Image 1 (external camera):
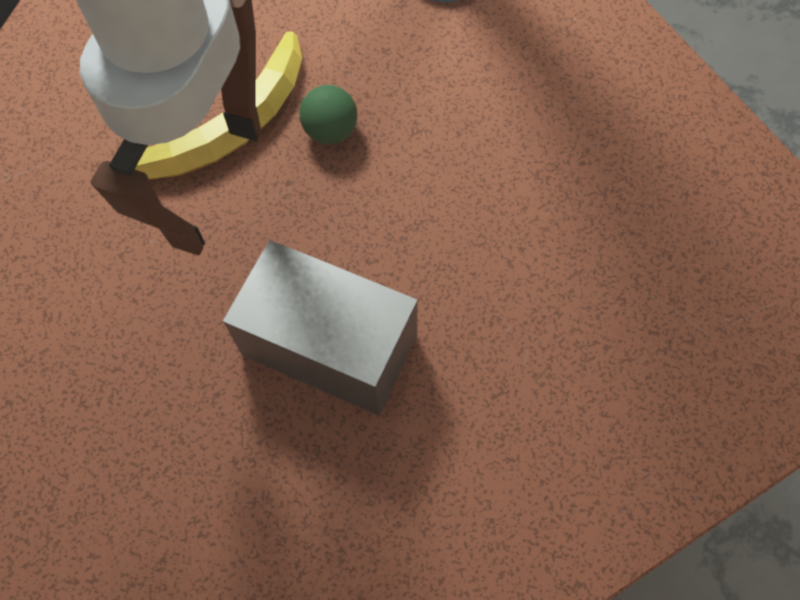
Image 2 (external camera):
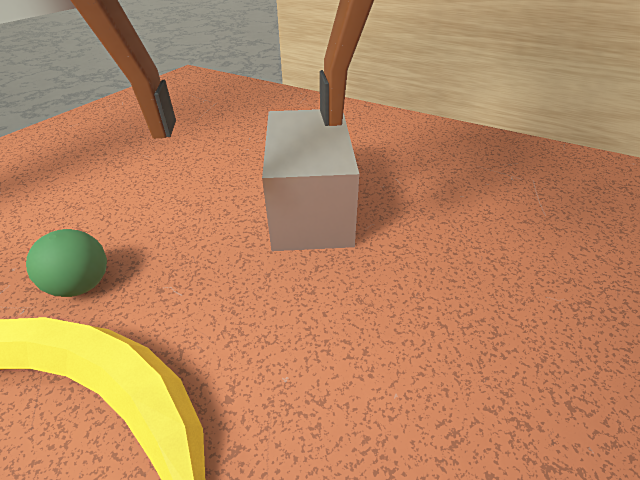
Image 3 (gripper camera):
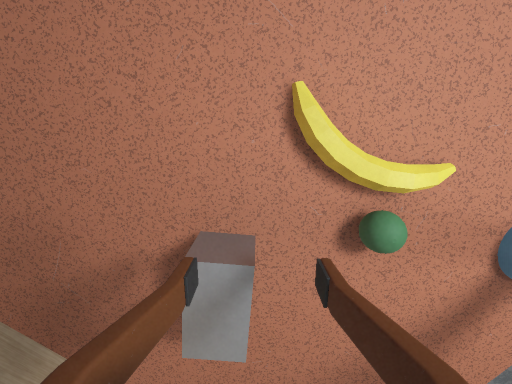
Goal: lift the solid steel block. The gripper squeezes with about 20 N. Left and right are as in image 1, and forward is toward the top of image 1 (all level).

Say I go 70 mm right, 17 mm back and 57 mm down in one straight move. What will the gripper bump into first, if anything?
The solid steel block
